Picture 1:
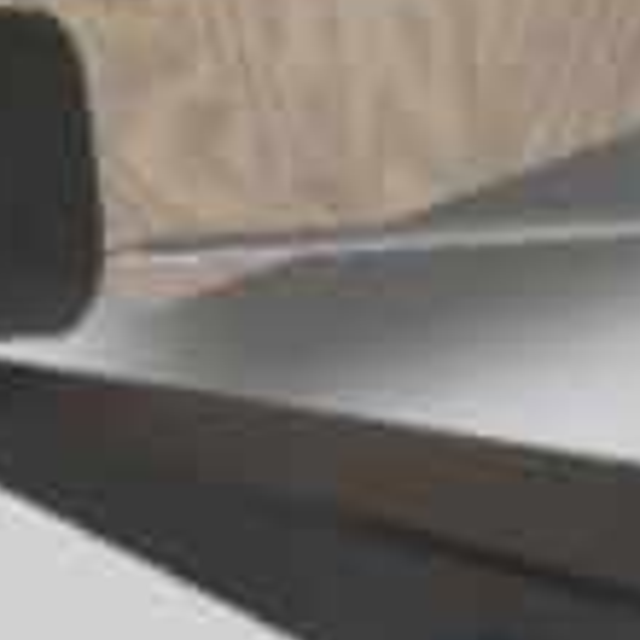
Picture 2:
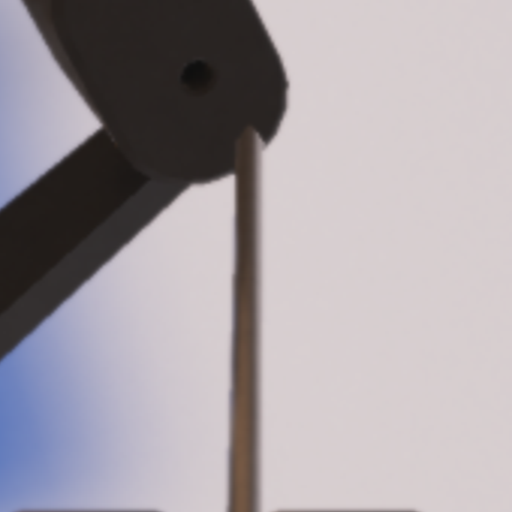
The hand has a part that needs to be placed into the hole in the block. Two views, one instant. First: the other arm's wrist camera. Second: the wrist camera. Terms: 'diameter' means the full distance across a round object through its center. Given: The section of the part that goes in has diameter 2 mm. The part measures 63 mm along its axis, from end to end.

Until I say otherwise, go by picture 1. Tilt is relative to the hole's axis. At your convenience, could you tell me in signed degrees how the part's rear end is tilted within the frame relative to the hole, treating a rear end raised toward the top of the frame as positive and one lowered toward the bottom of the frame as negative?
+3°
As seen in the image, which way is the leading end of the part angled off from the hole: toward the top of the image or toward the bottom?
bottom
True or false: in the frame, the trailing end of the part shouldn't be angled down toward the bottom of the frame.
False
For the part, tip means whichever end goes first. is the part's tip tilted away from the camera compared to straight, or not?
yes
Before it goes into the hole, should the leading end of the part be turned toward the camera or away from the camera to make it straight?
toward
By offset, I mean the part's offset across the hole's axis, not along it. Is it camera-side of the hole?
No.
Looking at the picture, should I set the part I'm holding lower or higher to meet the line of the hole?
higher
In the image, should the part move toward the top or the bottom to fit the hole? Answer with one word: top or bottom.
top
